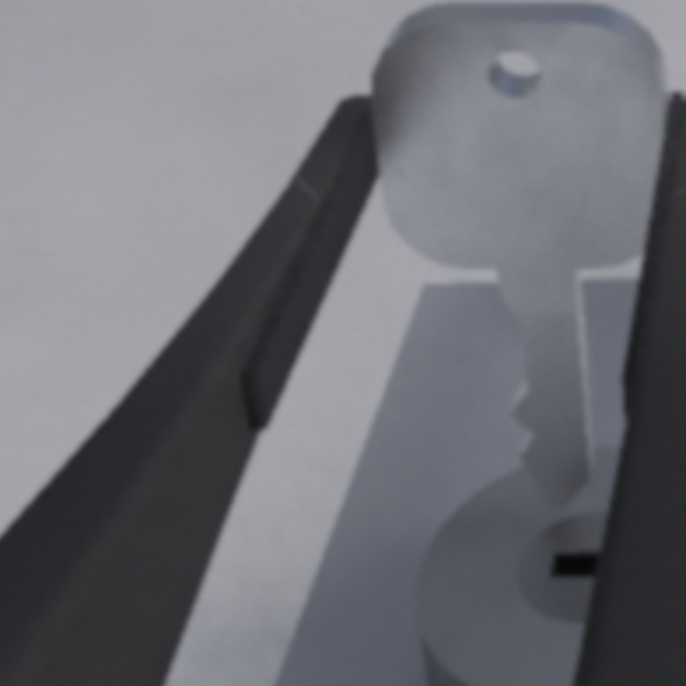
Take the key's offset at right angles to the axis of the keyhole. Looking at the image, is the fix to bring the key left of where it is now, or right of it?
The fix is to bring it right.
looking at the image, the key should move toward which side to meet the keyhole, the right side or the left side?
the right side
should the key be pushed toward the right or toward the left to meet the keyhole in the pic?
toward the right
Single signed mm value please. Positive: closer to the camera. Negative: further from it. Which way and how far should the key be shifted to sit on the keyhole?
6.9
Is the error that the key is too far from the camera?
Yes
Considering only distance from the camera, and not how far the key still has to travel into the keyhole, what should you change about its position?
Move it closer to the camera
